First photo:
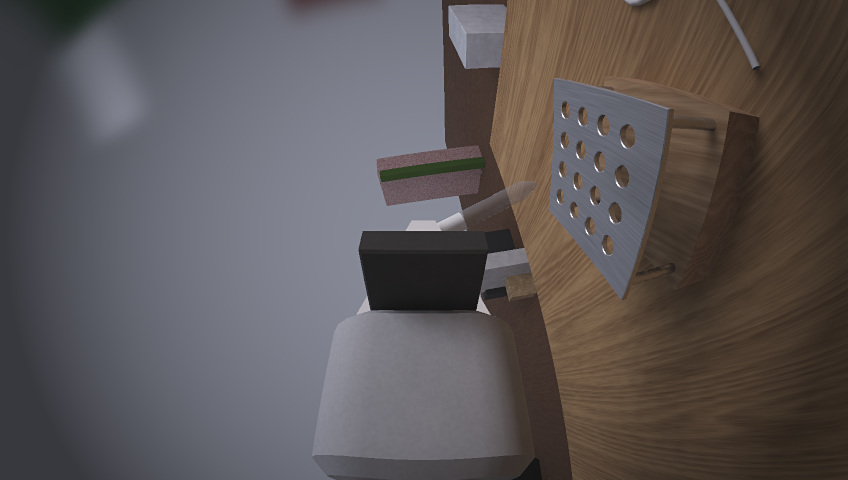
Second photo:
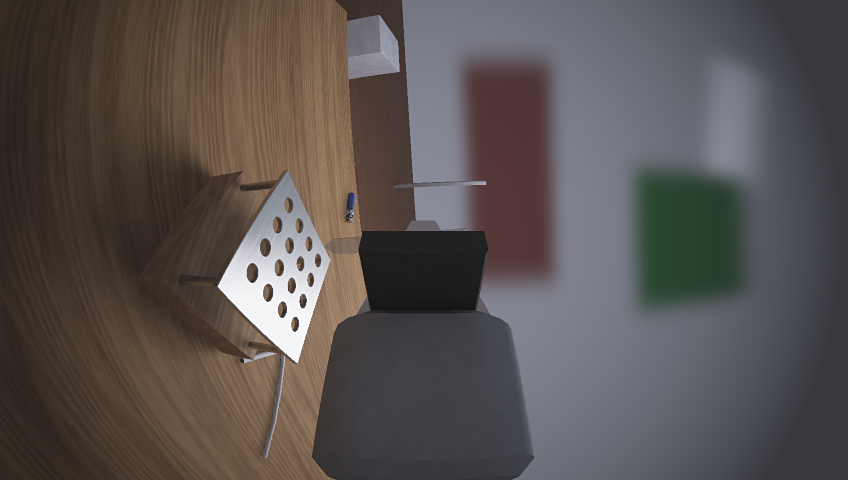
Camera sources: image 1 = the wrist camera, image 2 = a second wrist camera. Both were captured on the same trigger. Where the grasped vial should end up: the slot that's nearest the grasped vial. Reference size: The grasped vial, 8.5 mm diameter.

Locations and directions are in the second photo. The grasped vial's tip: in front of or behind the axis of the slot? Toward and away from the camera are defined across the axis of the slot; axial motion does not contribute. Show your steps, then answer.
The second photo: tip at (326, 246), slot at (289, 245)
The first photo: tip at (535, 183), slot at (577, 181)
Let g be the gap along the axis, d the offset away from the second photo's camera, and s the offset downward in the second photo
s ≈ 1.0 mm
In the second photo it looks 21.0 mm out along the axis: 0.84 g + 0.55 d = 21.0
In the first photo it looks -1.3 mm across the axis (down is positive): -0.96 d - 0.28 s = -1.3
Solving: g = 24.3 mm, d = 1.1 mm
=> behind

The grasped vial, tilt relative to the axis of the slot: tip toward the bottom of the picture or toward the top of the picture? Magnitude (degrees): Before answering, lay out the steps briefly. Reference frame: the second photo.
Tip at (326, 246)
20 mm back along its center line: (353, 245)
If it were straight, that would be at (359, 246)
The difference has a component of 1.4 px toward the top of the picture
At about 1.87 px/mm, that's 1.4 / 1.87 = 0.7 mm
Its back end leans asin(0.7 / 20) = 2° that way, so its tip points toward the bottom of the picture
=> down, 2°

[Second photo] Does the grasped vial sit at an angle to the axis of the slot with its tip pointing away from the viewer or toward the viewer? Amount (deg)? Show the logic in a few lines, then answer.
If it were straight, the grasped vial would be seen about 63° from end-on
It's seen about 45° from end-on
Its back end leans 63 - 45 = 18° toward the viewer, so its tip points away from the viewer
=> away, 18°
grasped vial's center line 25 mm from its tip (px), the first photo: (492, 205)
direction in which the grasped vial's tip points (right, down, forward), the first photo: [0.89, -0.45, 0.03]
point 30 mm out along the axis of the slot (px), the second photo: (334, 245)
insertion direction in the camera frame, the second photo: [-0.99, 0.02, 0.14]
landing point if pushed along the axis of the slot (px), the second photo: (290, 247)
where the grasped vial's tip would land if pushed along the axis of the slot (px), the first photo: (577, 178)
